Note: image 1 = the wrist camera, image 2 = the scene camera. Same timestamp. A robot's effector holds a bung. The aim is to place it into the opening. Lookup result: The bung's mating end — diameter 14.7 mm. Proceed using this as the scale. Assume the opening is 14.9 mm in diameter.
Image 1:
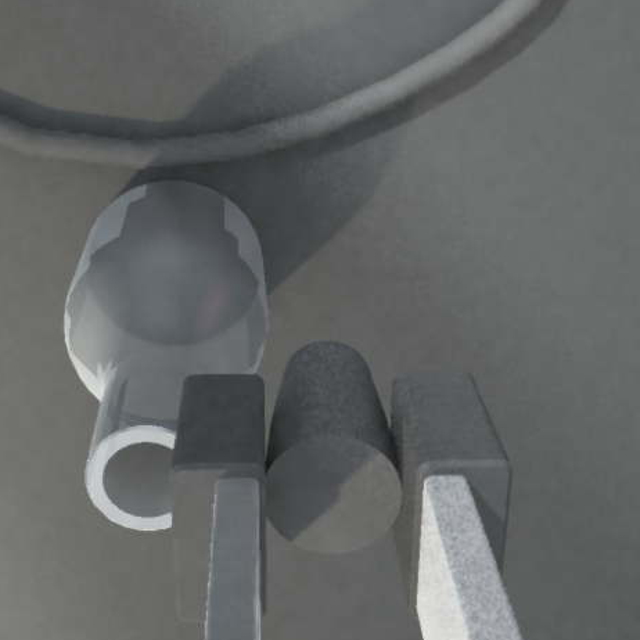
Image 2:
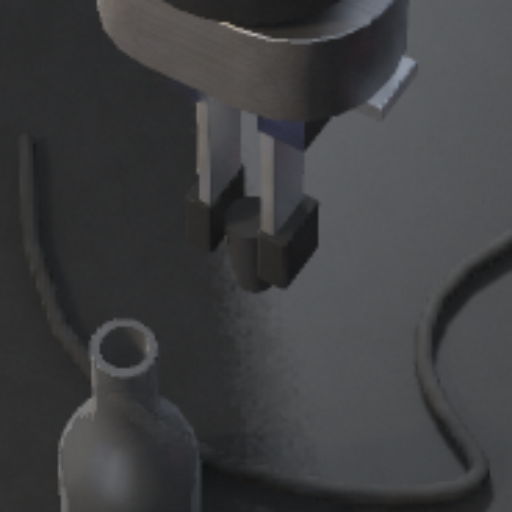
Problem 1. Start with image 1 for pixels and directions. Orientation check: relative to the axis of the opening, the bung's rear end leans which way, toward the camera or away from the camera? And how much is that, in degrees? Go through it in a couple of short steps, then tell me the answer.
If it were straight, the bung would be seen about 28° from end-on
It's seen about 28° from end-on
Its rear end leans 28 - 28 = 0°
=> 0°
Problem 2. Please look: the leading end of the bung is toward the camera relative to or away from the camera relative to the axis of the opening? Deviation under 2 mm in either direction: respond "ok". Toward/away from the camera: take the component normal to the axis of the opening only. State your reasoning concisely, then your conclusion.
Image 1: tip at [326, 380], opening at [147, 480]
Image 2: tip at [255, 276], opening at [124, 347]
Let g be the gap along the axis, d the offset away from image 1's camera, and s the offset to the right in image 1
s ≈ 27.0 mm
In image 1 it looks -15.9 mm out along the axis: 0.55 g + 0.83 d - 0.12 s = -15.9
In image 2 it looks 19.2 mm out along the axis: 0.56 g - 0.67 d - 0.49 s = 19.2
Solving: g = 22.1 mm, d = -29.9 mm
=> toward
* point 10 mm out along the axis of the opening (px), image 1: [142, 515]
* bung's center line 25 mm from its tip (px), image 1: [331, 483]
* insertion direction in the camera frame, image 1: [-0.04, -0.40, 0.92]
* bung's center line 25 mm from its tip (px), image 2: [251, 222]
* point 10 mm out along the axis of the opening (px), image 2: [123, 327]
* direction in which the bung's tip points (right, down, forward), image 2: [0.11, 0.75, 0.65]
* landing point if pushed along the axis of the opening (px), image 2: [254, 319]
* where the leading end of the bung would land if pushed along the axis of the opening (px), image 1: [313, 314]
